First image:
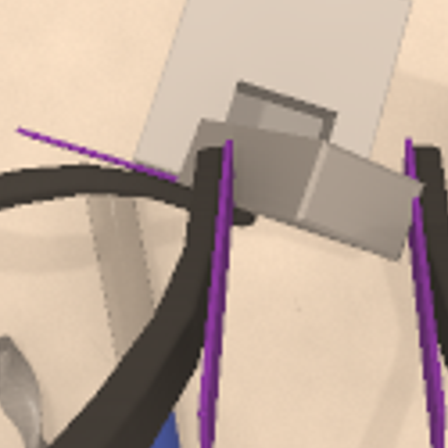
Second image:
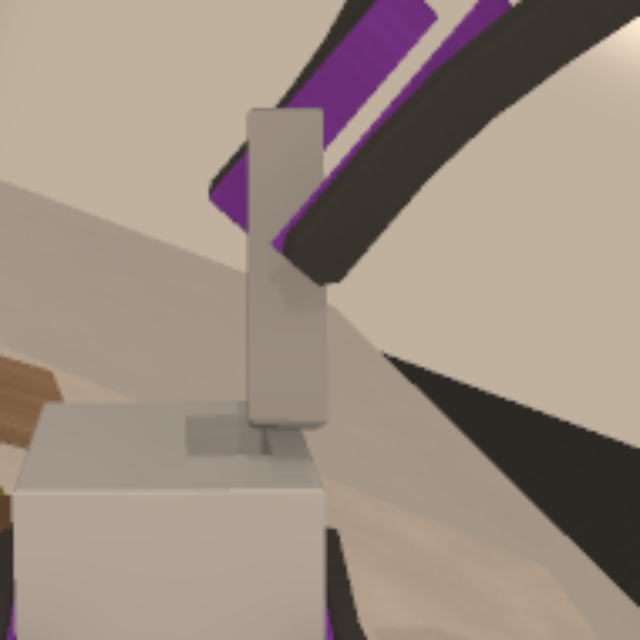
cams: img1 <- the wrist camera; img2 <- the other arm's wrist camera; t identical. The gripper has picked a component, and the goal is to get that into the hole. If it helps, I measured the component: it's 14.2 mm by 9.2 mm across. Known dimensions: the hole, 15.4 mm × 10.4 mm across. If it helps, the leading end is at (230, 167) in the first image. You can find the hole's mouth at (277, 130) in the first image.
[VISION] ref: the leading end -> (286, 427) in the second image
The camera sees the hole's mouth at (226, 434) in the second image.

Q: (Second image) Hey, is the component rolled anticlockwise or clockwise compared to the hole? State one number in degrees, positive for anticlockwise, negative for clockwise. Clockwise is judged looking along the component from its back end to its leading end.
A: -4
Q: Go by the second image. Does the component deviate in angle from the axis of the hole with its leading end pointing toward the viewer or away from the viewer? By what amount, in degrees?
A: Toward, 21 deg
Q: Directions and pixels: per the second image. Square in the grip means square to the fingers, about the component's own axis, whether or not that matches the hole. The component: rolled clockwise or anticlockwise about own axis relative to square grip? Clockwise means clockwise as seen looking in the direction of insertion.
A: Clockwise
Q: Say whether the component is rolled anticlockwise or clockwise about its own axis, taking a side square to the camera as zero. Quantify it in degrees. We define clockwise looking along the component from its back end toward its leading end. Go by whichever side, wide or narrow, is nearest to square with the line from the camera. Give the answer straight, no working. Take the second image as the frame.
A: Anticlockwise, 3 deg
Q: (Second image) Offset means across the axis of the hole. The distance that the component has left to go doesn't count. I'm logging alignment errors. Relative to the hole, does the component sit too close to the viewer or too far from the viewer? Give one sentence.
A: It sits too close to the viewer.
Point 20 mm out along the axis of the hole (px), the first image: (293, 120)
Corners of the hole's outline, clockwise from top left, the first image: (238, 80), (337, 112), (317, 182), (216, 149)
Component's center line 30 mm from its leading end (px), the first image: (327, 192)
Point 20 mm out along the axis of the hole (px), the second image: (225, 280)
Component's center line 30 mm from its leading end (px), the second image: (283, 190)
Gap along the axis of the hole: 3 mm
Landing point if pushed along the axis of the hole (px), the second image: (286, 447)
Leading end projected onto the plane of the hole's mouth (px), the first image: (229, 168)
